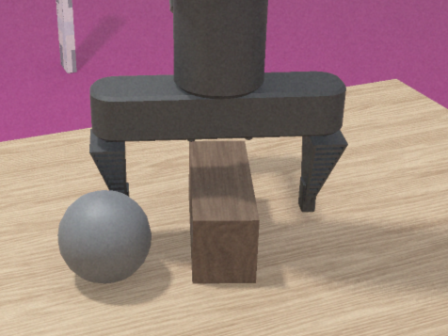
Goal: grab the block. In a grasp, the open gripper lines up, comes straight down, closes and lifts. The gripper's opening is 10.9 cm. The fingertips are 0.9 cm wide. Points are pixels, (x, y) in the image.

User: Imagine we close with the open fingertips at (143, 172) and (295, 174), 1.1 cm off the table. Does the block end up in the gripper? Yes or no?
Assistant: No
